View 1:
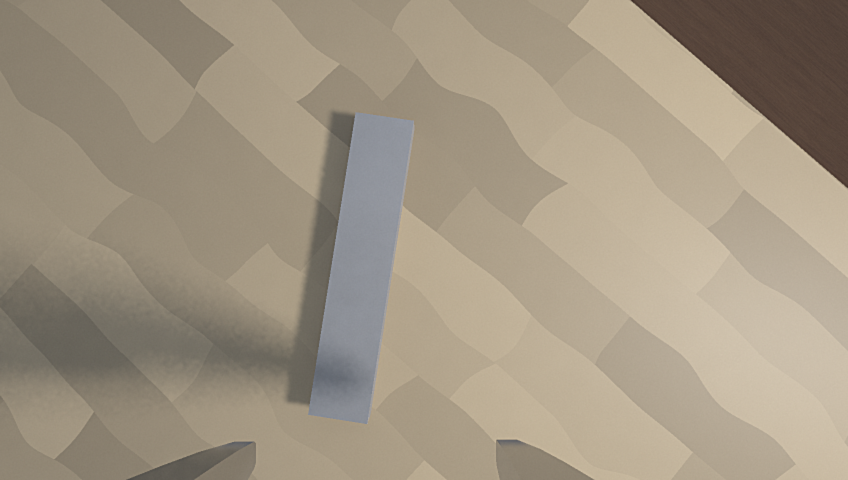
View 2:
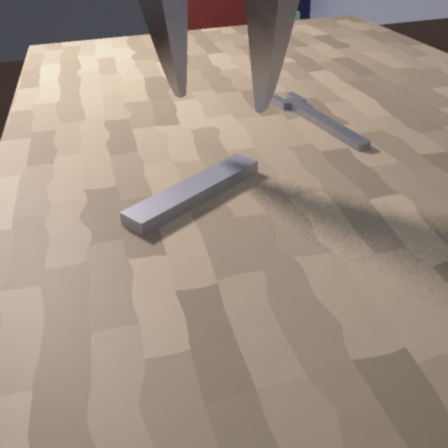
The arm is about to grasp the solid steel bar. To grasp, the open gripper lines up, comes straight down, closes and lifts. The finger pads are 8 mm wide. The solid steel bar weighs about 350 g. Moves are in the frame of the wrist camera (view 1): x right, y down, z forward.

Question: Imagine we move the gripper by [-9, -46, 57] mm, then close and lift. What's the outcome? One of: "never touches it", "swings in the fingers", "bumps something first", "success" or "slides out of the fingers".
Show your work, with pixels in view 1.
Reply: Open fingertips: [282, 295] and [455, 293]
Their height above the table: 6 mm
Way in: clear.
The fingers overlap it by 6 mm from their tips.
Width at the pads: 28 mm
Once gripped, the pads press on it about 5° from head-on.
Weight: about 350 g
Center of mass: [363, 266], 13 mm horizontally from the middle of where it's gripped
The pads can hold that.
Answer: success

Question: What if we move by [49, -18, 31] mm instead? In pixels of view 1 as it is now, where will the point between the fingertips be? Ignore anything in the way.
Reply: [504, 370]

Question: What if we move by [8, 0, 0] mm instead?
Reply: [398, 452]
